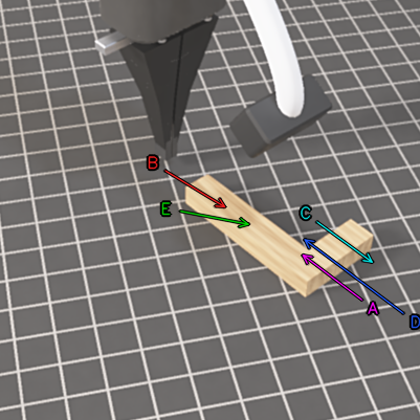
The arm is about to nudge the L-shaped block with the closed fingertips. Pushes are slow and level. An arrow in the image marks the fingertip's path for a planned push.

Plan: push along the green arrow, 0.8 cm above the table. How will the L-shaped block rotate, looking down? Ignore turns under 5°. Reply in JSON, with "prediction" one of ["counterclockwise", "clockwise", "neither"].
{"prediction": "clockwise"}
